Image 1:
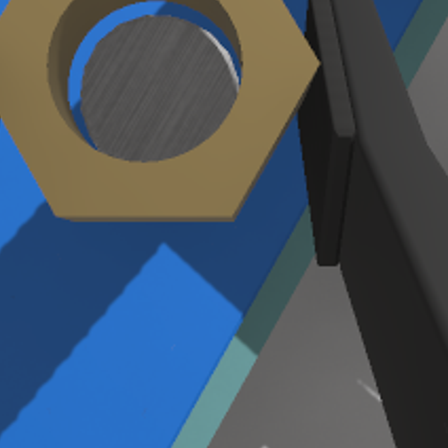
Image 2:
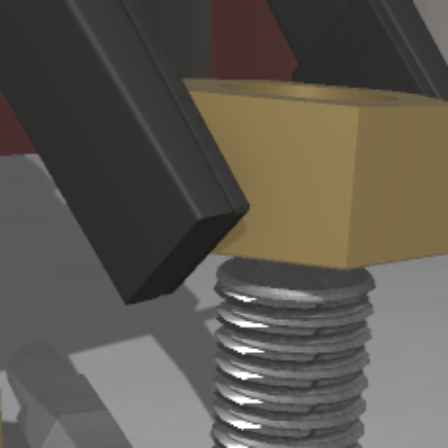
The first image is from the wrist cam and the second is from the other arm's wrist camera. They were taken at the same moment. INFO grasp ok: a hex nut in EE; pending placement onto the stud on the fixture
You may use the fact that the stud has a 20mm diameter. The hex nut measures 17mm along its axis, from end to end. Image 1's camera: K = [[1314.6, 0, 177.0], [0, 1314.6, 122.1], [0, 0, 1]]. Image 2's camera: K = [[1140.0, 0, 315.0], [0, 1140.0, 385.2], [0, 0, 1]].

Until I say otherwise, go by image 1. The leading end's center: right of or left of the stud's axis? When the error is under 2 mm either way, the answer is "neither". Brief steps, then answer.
Leading end at (155, 86), stud at (158, 92)
Gap along the axis ≈ 4.1 mm
Pushed straight on, it lands at (156, 92)
Its miss has a component of 2.8 px left
Scale that way ≈ 8.21 px/mm
Offset = 2.8 / 8.21 = 0.3 mm
So: neither
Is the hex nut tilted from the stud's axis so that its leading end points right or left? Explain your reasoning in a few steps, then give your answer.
Leading end at (155, 86)
10 mm back along its center line: (149, 74)
If it were straight, that would be at (152, 72)
The difference has a component of 3.7 px left
At about 9.0 px/mm, that's 3.7 / 9.0 = 0.4 mm
Its top leans asin(0.4 / 10) = 2° that way, so its leading end points right
So: Right
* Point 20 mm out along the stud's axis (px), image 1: (154, 63)
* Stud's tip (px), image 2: (295, 269)
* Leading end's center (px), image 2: (299, 236)
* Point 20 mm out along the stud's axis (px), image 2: (304, 102)
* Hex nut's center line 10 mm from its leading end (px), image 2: (304, 152)
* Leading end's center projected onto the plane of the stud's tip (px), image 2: (297, 269)
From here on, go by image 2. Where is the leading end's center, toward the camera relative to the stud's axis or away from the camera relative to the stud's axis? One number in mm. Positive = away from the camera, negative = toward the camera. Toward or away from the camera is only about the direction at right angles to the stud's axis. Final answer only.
0.3
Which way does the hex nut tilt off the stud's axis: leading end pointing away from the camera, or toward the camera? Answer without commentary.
Toward
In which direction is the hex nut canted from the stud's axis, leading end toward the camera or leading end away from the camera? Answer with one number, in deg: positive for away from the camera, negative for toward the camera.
-2
